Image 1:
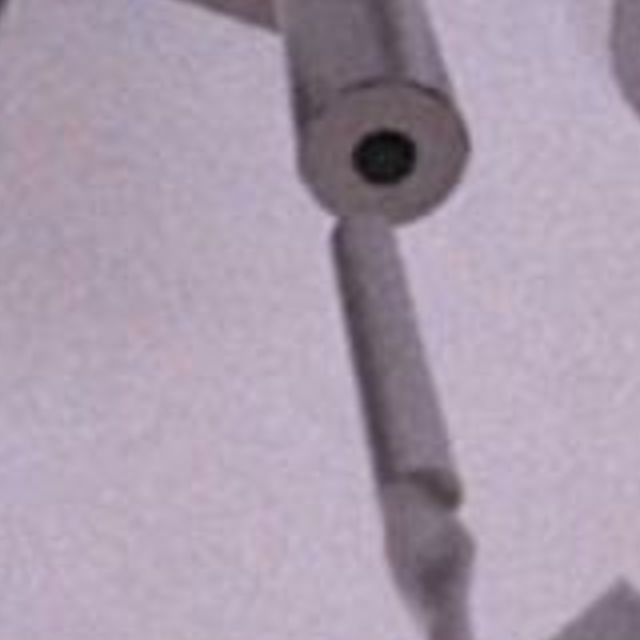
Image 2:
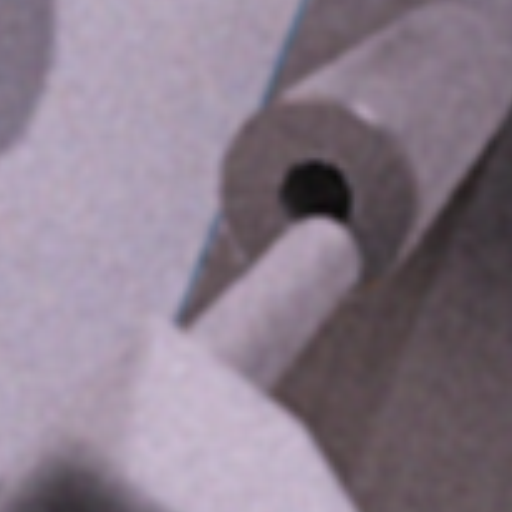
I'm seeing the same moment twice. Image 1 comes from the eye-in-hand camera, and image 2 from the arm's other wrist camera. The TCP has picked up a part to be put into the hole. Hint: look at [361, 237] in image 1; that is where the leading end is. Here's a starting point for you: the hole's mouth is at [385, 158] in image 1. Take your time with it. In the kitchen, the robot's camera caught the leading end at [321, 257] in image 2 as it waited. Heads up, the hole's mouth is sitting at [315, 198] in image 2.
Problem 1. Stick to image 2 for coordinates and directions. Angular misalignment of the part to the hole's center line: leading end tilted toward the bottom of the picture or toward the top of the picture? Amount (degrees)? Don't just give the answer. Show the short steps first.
Leading end at [321, 257]
10 mm back along its center line: [271, 313]
If it were straight, that would be at [275, 309]
The difference has a component of 4.4 px toward the bottom of the picture
At about 22.52 px/mm, that's 4.4 / 22.52 = 0.2 mm
Its tail end leans asin(0.2 / 10) = 1° that way, so its leading end points toward the top of the picture
=> up, 1°
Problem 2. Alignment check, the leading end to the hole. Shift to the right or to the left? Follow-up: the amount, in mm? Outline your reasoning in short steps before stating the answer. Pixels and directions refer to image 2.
Leading end at [321, 257], hole at [315, 198]
Gap along the axis ≈ 10.8 mm
Pushed straight in, it lands at [362, 212]
Its miss has a component of 46.4 px to the right
Scale that way ≈ 17.52 px/mm
Offset = 46.4 / 17.52 = 2.6 mm
=> left, 2.6 mm
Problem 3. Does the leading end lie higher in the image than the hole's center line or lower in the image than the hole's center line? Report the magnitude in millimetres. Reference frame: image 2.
lower, 0.6 mm
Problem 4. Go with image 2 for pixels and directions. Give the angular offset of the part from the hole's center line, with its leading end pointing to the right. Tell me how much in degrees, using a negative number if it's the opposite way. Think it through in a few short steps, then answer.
Leading end at [321, 257]
10 mm back along its center line: [271, 313]
If it were straight, that would be at [275, 309]
The difference has a component of 4.0 px to the left
At about 21.7 px/mm, that's 4.0 / 21.7 = 0.2 mm
Its tail end leans asin(0.2 / 10) = 1° that way, so its leading end points to the right
=> 1
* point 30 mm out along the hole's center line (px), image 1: [452, 452]
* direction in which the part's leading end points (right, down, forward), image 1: [-0.27, -0.43, 0.86]
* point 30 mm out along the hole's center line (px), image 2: [158, 348]
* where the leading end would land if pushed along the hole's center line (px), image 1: [345, 151]
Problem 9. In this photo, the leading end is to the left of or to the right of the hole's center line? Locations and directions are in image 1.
left
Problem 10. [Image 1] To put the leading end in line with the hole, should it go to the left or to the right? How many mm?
right, 2.5 mm
